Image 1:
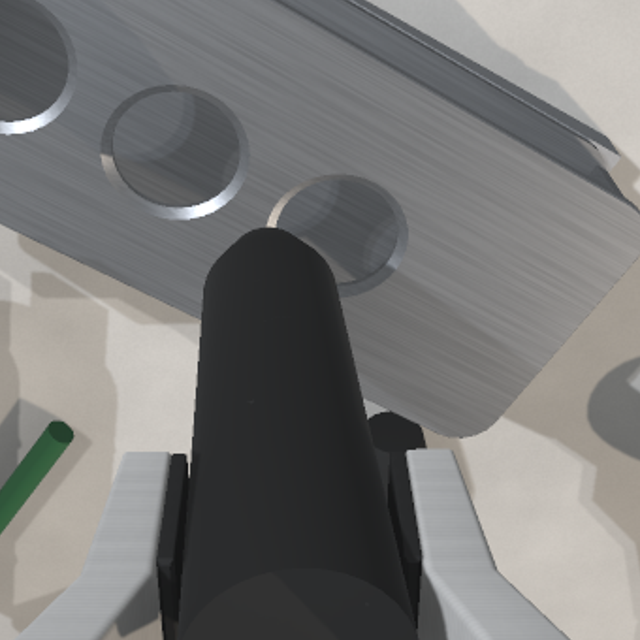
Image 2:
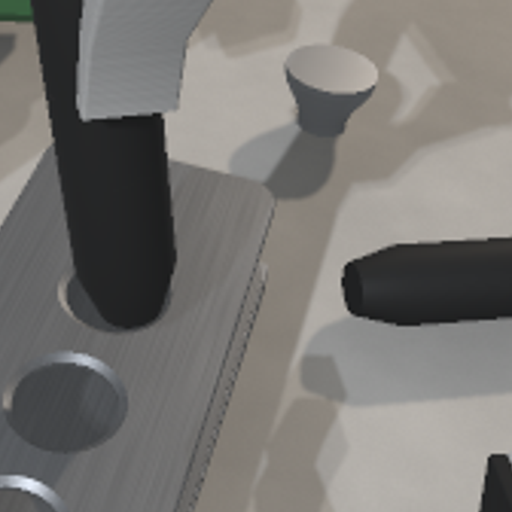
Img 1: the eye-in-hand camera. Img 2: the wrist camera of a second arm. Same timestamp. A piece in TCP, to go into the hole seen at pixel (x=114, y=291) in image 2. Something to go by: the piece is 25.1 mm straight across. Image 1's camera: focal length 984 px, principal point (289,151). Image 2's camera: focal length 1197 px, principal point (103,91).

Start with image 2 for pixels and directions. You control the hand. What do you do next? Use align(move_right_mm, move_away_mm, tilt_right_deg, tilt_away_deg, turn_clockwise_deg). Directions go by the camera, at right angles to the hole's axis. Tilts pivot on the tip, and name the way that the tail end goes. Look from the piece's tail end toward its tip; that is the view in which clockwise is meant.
align(-4.3, 13.7, 9, 0, 0)
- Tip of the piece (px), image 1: (267,265)
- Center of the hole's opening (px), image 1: (336,237)
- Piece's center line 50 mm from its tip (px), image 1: (277,396)
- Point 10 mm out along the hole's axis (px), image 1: (339,263)
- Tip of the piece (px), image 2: (130,304)
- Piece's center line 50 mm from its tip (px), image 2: (110,148)
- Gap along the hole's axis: 10 mm
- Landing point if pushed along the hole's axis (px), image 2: (128,331)
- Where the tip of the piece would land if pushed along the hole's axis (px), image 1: (268,239)
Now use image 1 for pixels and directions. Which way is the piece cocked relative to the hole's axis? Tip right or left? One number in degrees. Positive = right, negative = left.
-3
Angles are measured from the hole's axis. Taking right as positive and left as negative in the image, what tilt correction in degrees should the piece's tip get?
3°
